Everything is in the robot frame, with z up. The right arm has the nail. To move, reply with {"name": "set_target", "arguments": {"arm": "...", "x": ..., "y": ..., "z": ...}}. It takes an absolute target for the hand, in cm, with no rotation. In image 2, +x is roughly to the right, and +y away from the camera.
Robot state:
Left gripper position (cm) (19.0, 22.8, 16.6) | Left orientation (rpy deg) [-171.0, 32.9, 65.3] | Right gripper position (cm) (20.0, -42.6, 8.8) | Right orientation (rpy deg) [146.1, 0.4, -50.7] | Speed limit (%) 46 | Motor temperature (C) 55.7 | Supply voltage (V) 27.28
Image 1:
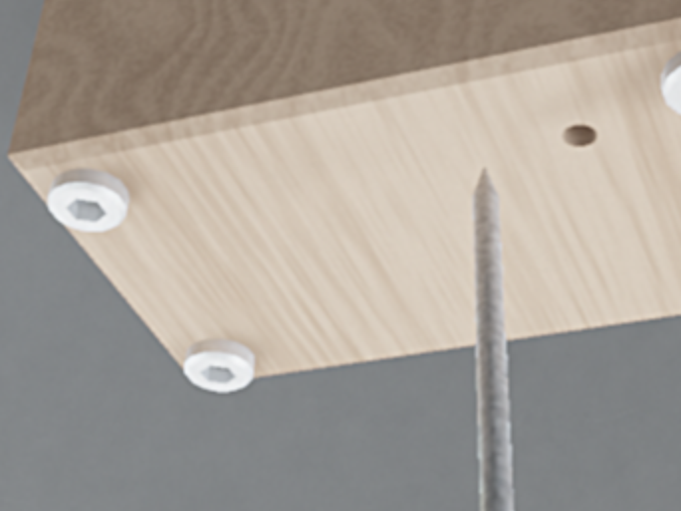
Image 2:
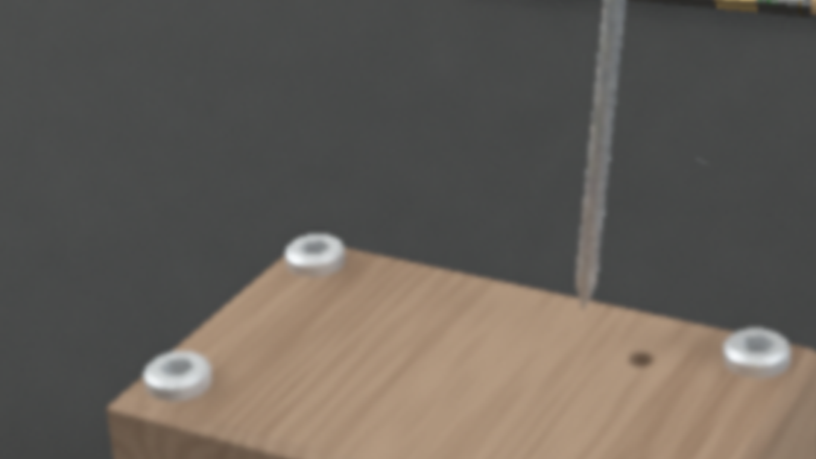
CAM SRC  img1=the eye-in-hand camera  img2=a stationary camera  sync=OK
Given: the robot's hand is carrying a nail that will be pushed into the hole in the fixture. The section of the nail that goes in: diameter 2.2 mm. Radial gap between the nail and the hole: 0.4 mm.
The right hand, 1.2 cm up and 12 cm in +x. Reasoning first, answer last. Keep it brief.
Now at (20.0, -42.6, 8.8)
Move by (12.0, 0.0, 1.2)
x: 20.0 + 12.0 = 32.0
y: -42.6 + 0.0 = -42.6
z: 8.8 + 1.2 = 10.0
Final answer: {"name": "set_target", "arguments": {"arm": "right", "x": 32.0, "y": -42.6, "z": 10.0}}
